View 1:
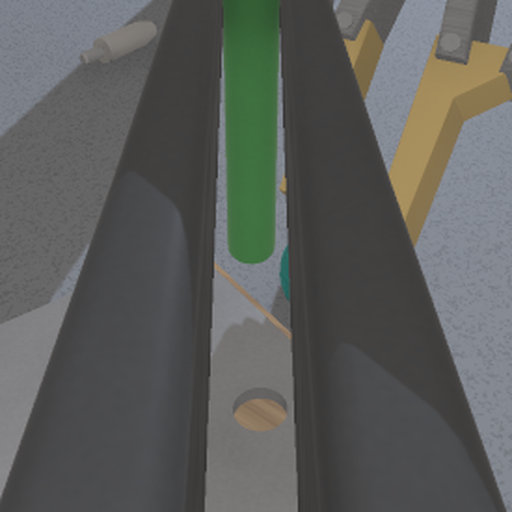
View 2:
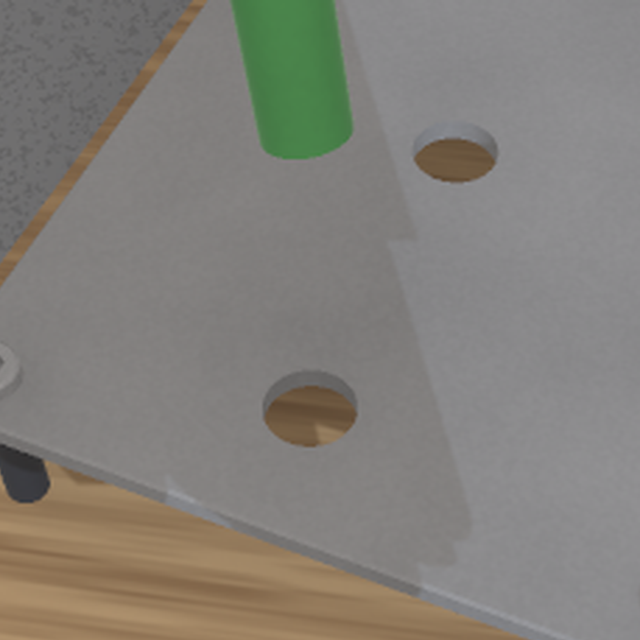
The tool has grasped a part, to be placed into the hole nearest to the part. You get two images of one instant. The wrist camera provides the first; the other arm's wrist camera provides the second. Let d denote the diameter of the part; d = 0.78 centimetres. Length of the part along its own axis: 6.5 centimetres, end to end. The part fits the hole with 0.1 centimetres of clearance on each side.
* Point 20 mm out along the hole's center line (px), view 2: (303, 267)
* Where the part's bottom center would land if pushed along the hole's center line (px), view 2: (317, 401)
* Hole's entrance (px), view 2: (310, 407)
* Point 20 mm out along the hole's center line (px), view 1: (258, 316)
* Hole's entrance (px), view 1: (260, 408)
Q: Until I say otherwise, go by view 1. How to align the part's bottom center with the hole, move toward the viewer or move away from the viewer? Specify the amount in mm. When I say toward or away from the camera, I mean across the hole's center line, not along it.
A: 0.3 mm away
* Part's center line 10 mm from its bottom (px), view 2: (284, 13)
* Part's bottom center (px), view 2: (306, 132)
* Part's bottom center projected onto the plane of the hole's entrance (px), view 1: (254, 410)
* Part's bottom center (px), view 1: (251, 244)
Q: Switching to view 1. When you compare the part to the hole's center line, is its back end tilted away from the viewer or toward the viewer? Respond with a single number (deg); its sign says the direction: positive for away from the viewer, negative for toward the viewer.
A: -14
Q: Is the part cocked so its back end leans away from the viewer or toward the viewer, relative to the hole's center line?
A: Toward
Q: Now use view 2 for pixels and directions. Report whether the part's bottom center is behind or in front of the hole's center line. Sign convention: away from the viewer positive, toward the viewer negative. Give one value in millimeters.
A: +0.8
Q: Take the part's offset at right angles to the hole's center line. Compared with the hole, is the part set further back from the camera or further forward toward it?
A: Further back
